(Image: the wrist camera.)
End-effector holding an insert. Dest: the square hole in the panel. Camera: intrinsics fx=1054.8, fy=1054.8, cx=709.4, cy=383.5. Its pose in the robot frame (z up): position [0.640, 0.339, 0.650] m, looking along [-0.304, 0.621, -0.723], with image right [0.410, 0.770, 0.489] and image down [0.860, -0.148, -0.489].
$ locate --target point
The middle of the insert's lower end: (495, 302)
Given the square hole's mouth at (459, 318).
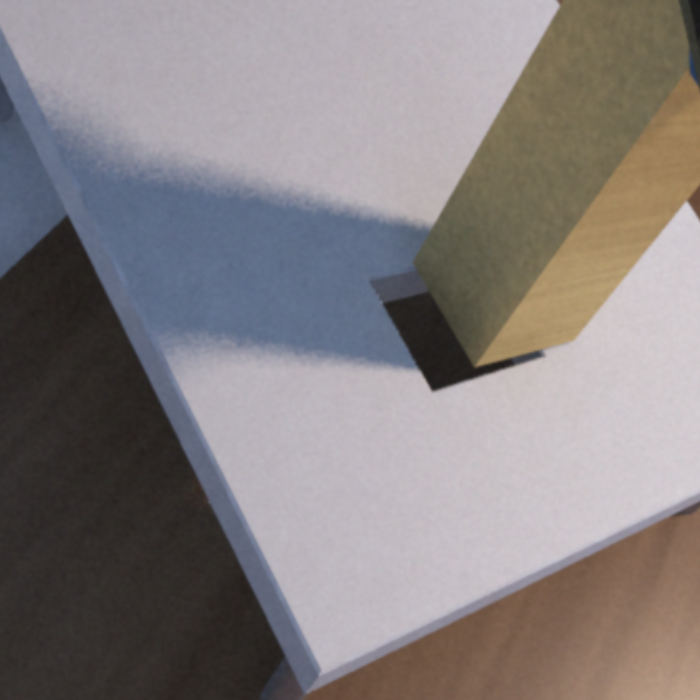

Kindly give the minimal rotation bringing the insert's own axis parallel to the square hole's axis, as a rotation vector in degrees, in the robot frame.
[5, 2, 0]

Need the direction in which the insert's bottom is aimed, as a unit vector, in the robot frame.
[0.04, -0.08, -1.00]

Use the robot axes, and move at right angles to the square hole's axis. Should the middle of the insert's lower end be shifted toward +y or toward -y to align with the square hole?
-y

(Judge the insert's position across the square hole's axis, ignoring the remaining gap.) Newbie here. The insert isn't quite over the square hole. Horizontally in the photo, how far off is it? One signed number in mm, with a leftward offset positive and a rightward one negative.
-3.0 mm

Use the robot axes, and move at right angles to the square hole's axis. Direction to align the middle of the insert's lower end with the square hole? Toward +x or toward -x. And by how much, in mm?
1.1 mm +x

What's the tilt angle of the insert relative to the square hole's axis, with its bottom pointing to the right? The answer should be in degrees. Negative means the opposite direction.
-2

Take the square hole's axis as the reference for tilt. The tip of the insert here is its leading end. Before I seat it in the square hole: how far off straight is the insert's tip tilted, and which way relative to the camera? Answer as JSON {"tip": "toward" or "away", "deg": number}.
{"tip": "toward", "deg": 5}

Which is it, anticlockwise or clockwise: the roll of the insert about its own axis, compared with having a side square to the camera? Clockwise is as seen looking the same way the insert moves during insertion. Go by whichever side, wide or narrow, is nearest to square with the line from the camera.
clockwise

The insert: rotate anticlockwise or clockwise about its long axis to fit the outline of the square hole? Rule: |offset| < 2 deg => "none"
none

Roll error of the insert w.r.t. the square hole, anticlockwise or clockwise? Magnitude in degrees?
0 deg

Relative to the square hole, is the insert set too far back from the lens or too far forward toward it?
Too far back from the lens, 4.6 mm.

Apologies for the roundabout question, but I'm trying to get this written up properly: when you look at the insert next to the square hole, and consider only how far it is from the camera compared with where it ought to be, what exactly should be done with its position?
Move it closer to the camera

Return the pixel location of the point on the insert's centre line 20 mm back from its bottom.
(559, 209)

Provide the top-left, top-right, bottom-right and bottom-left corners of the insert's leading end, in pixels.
(412, 262), (514, 245), (573, 340), (474, 367)

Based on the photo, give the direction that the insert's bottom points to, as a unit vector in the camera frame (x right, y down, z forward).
[-0.54, 0.53, 0.66]

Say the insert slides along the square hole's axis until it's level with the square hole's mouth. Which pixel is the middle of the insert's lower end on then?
(492, 307)
